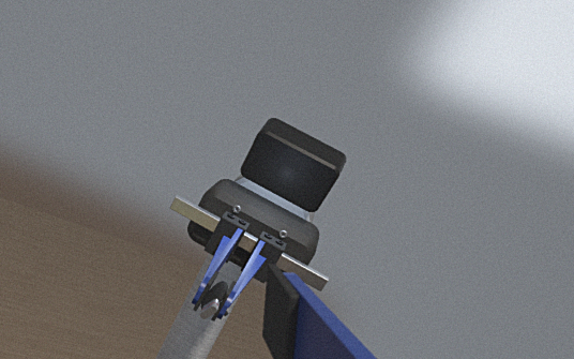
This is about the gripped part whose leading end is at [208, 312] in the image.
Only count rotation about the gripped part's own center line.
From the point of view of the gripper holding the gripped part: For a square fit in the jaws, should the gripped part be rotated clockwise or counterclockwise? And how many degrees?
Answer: Clockwise, 25 deg

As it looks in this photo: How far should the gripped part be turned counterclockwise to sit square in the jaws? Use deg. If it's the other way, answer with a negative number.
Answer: 25
